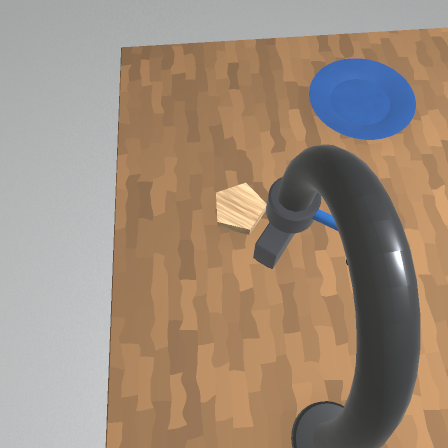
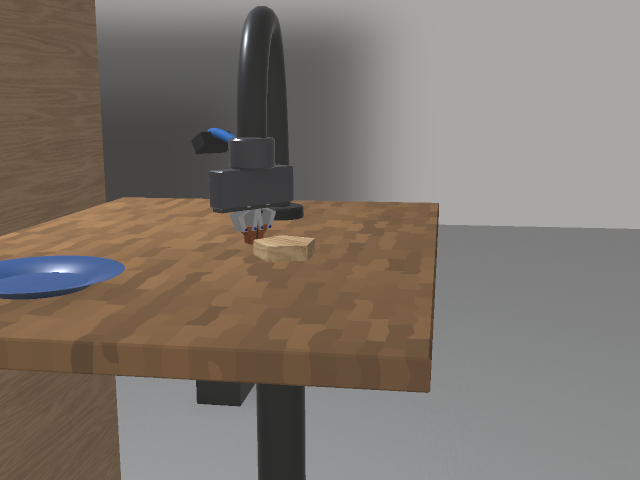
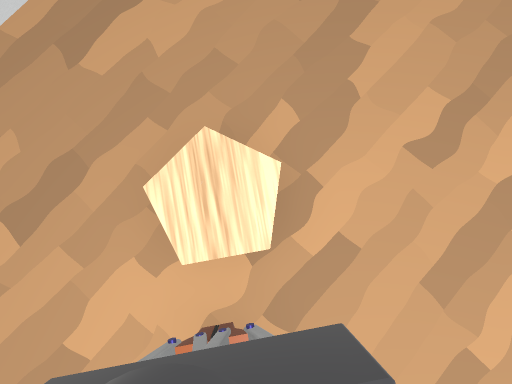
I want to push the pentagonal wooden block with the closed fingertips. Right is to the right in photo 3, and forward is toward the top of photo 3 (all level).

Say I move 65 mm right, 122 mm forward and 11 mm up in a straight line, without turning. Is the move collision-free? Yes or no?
No
